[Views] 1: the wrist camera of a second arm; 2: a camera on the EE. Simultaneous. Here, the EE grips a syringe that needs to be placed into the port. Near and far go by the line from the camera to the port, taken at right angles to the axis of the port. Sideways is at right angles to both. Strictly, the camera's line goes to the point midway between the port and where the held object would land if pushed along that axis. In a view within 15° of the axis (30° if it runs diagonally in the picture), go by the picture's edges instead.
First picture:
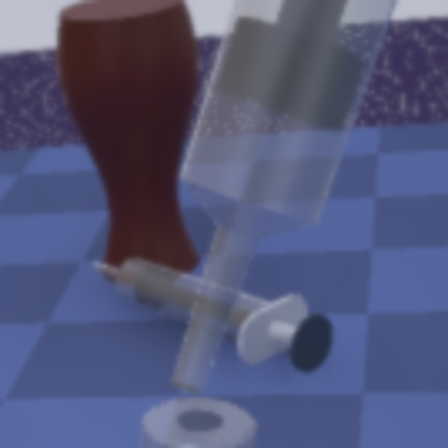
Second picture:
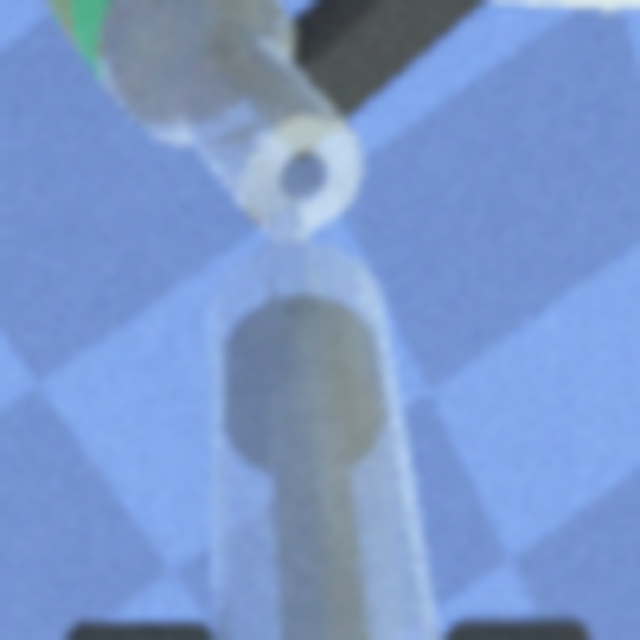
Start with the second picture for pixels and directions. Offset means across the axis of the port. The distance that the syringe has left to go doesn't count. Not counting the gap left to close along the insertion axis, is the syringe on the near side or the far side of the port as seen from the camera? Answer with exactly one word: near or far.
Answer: far

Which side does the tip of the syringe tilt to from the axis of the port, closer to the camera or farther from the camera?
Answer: farther

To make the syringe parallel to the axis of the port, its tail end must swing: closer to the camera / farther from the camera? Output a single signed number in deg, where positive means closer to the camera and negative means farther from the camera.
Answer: -17

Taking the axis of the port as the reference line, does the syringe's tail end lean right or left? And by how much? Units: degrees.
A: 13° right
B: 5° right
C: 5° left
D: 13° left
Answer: D

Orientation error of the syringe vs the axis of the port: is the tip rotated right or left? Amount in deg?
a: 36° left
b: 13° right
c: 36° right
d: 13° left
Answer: b
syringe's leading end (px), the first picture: [187, 387]
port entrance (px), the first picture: [199, 420]
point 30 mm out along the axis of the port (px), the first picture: [214, 93]
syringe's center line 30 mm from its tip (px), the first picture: [291, 71]
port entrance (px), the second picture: [303, 177]
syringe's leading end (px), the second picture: [287, 223]
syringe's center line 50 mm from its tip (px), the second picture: [316, 534]
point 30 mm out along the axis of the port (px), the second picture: [454, 360]
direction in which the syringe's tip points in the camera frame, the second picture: [-0.02, -0.54, 0.84]
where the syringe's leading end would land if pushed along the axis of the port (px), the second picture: [279, 213]
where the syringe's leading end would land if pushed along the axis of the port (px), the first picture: [186, 404]
